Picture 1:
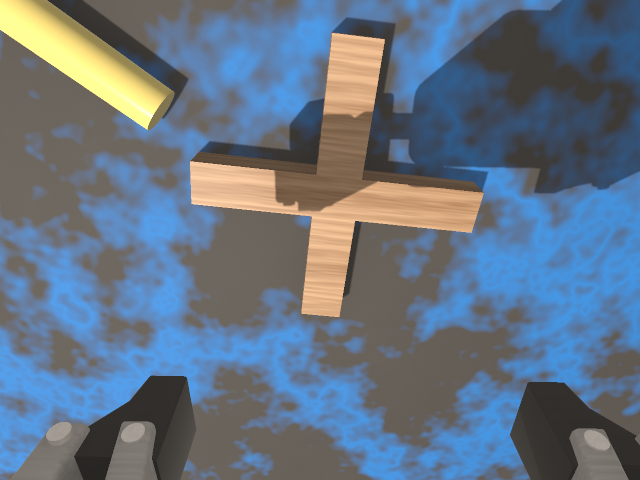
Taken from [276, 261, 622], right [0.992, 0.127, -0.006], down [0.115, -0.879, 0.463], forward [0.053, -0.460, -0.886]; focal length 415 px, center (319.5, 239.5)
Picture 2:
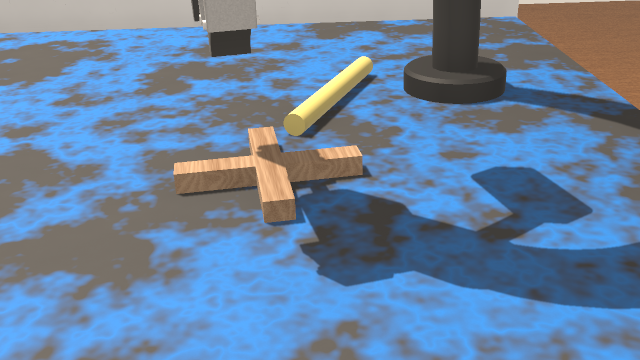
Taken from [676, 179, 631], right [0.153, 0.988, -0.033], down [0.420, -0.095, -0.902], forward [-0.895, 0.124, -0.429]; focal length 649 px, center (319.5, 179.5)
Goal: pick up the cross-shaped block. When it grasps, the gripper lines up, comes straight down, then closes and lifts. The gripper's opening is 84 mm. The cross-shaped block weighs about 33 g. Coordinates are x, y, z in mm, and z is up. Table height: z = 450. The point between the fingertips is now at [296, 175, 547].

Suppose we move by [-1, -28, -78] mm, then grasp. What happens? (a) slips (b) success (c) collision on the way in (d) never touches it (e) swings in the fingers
d

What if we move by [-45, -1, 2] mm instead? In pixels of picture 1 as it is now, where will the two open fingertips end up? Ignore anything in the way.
[9, 396] and [346, 401]

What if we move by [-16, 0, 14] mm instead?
[99, 450] and [474, 456]
